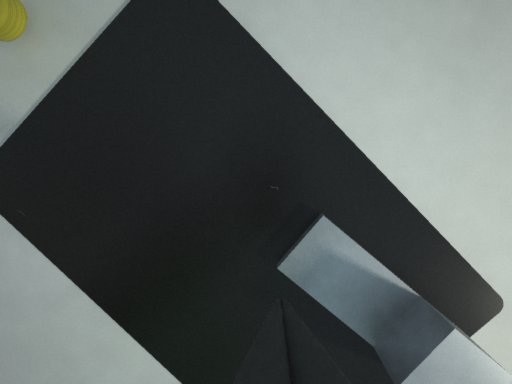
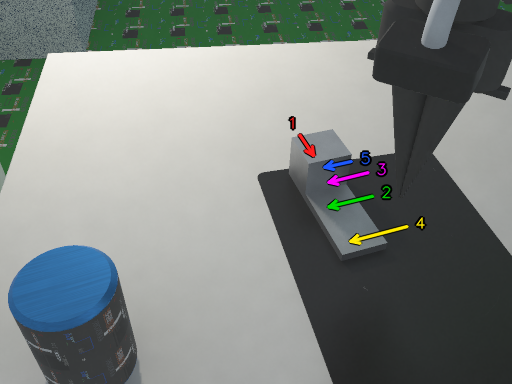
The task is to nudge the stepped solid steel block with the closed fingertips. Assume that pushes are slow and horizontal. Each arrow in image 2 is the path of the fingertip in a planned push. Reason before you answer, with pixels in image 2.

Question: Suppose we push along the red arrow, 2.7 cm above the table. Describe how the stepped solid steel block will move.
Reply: Center of mass: (325, 178)
Path: (299, 135) to (313, 155)
Looking along the push, its line passes 0.1 cm left of the center of mass.
That leaves almost no lever to turn it.
Answer: It slides along with almost no turn.
